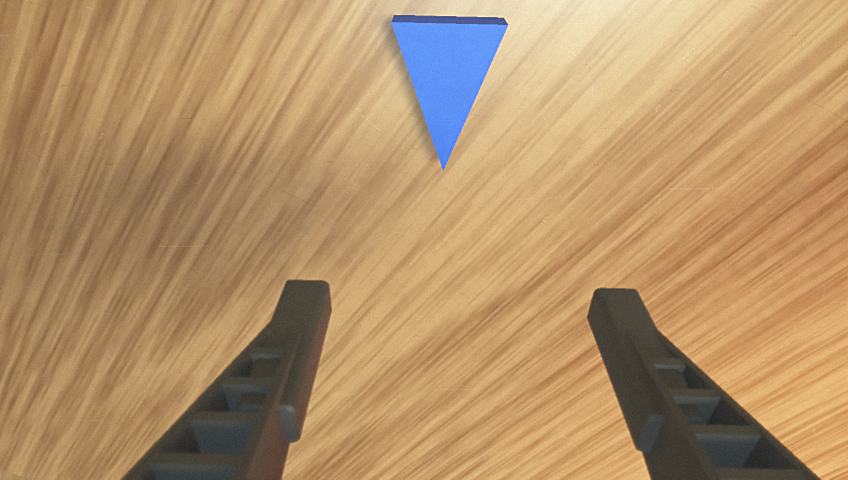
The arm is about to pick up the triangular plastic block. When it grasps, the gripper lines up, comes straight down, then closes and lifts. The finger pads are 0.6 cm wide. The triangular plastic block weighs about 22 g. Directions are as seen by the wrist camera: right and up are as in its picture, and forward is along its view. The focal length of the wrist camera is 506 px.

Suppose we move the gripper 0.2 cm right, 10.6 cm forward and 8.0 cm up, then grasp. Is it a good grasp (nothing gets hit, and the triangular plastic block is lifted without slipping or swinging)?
No

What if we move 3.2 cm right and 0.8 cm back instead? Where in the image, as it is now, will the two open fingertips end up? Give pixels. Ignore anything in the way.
(490, 301) and (769, 308)

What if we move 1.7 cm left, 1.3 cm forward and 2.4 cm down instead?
(268, 394) and (498, 400)

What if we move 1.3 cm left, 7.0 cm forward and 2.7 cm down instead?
(329, 351) and (484, 355)

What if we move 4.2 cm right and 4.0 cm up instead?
(530, 106) and (788, 113)
